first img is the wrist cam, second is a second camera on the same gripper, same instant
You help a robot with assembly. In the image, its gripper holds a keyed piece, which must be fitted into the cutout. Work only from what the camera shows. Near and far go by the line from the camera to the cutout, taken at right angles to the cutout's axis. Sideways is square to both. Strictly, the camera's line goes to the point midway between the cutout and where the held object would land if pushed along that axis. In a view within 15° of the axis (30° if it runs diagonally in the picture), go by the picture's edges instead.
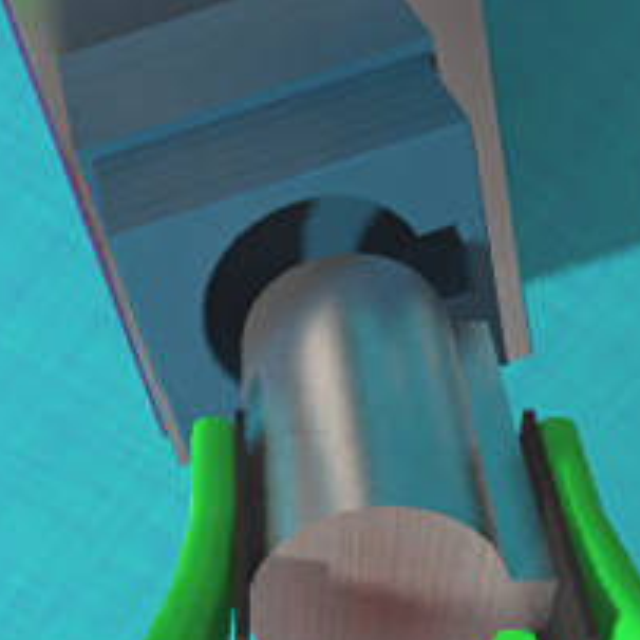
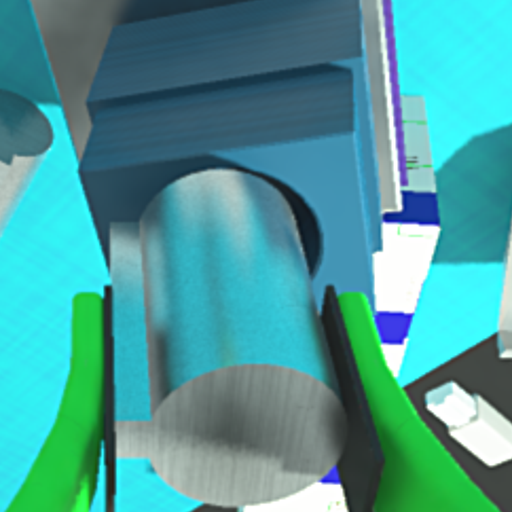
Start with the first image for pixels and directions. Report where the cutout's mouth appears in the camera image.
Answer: (321, 306)
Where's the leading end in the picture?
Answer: (346, 344)
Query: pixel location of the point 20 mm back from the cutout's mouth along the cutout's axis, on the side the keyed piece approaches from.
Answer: (356, 388)
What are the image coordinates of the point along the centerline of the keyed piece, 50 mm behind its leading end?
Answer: (377, 602)
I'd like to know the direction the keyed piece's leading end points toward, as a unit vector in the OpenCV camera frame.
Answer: [0.00, -0.64, 0.77]
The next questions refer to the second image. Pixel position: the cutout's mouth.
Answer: (230, 246)
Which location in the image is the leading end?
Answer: (215, 239)
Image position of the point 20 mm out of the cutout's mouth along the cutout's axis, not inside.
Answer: (222, 314)
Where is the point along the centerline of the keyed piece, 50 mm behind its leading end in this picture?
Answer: (246, 436)
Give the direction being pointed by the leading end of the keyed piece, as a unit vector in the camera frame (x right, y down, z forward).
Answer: [0.00, -0.64, 0.77]
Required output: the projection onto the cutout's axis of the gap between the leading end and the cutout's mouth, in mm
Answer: 4 mm
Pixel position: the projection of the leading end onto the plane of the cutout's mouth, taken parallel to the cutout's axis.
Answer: (217, 227)
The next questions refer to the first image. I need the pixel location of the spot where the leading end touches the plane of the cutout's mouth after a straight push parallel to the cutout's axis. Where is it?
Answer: (339, 329)
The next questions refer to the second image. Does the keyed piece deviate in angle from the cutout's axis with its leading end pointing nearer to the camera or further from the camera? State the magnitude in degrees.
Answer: further, 1 deg
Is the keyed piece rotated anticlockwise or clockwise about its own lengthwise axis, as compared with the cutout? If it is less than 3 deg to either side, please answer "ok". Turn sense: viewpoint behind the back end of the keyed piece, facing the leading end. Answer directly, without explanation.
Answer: clockwise
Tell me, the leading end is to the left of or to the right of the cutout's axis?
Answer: left
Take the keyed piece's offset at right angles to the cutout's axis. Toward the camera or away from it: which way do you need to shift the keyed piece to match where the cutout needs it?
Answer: Away
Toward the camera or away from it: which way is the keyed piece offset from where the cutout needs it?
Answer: Toward
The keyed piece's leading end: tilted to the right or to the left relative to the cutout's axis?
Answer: left
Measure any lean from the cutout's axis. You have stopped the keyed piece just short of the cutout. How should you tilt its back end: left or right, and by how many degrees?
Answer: Left, 9°
